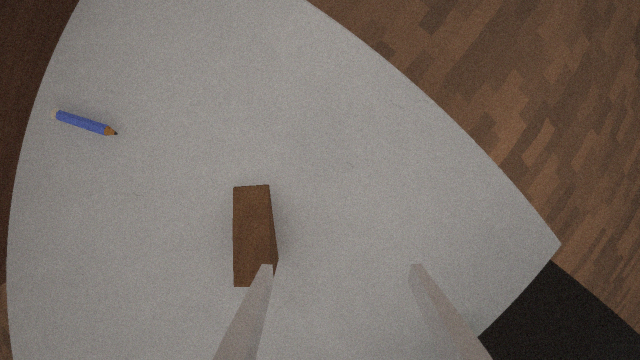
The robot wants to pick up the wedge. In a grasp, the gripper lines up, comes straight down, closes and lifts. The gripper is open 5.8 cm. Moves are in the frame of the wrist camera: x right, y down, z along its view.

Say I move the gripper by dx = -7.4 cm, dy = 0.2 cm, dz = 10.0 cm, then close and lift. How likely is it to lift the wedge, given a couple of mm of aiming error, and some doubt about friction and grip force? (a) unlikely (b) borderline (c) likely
b

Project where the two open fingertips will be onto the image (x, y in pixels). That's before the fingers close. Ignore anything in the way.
[200, 232] and [272, 236]
